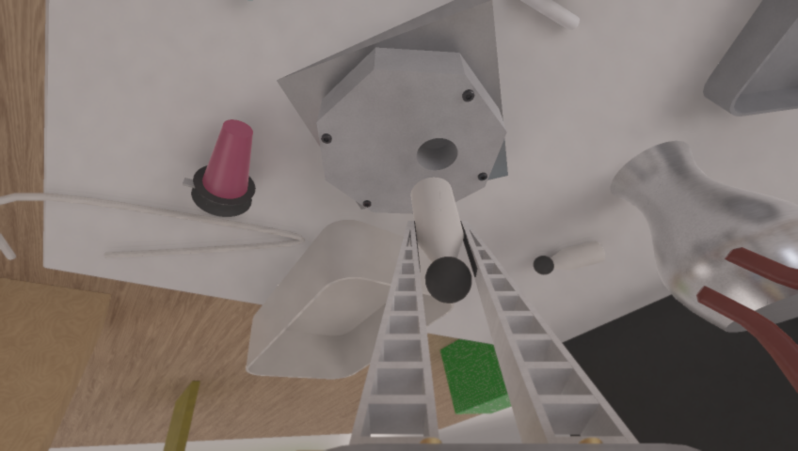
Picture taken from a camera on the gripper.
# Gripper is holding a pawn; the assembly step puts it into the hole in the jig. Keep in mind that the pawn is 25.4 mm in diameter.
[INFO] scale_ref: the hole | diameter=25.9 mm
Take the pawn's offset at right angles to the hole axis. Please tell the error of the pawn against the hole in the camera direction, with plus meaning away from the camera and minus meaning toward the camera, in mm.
+12.5 mm
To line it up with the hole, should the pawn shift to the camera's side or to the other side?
the camera's side
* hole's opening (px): (437,155)
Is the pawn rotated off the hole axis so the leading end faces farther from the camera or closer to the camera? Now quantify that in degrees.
4° farther
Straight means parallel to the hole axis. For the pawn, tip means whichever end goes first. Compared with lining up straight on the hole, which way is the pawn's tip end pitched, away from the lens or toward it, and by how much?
Away from the lens, 4°
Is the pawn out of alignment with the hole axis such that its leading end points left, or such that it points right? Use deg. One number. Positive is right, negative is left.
-4
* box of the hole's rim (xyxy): [416, 138, 457, 170]
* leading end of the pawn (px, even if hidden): (431,192)
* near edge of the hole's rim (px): (435,138)
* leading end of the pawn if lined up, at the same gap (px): (439,177)
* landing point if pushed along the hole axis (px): (429,170)
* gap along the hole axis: 19.8 mm
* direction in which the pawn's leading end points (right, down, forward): [-0.05, -0.74, 0.67]
